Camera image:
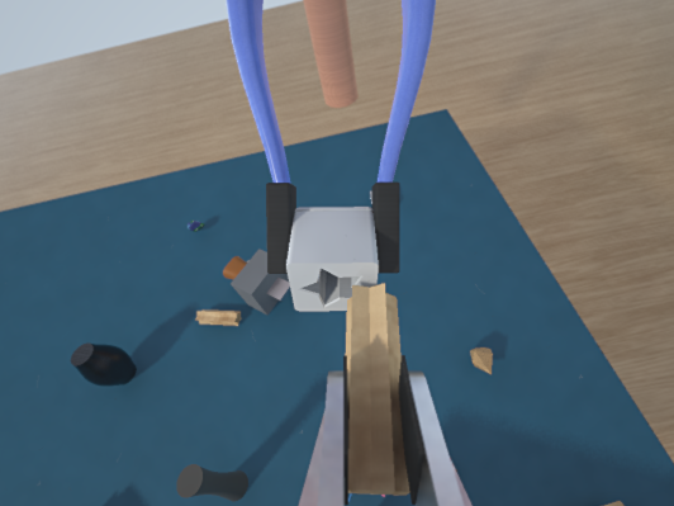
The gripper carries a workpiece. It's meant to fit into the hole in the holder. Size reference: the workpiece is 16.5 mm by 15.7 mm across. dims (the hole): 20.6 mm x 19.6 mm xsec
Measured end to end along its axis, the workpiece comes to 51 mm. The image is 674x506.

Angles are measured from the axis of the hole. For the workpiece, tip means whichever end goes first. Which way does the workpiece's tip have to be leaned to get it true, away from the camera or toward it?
Away
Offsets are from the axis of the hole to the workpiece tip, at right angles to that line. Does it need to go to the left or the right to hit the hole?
left
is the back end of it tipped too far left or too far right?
left
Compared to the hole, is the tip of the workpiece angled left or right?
Right.
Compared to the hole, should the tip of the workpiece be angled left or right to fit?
Left.
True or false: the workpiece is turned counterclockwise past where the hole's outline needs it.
True
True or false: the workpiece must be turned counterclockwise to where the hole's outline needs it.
False
